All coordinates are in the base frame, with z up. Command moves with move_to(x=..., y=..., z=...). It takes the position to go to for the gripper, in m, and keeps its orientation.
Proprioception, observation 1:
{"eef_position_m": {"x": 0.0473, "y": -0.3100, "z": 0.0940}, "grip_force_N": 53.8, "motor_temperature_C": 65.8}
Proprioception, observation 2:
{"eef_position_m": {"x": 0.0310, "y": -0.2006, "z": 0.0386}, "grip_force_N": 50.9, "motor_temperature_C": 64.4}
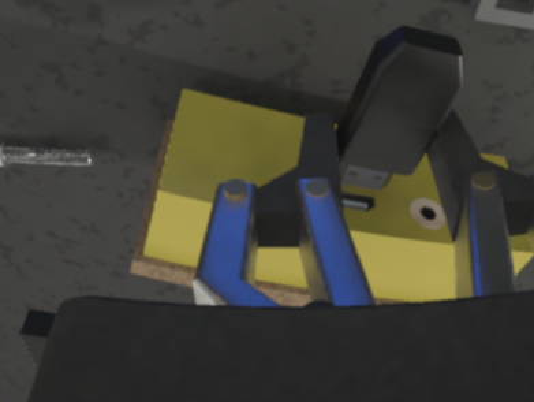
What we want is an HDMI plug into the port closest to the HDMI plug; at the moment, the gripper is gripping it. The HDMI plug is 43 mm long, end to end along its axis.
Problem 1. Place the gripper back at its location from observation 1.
move_to(x=0.0473, y=-0.3100, z=0.0940)
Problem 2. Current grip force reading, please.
50.9 N
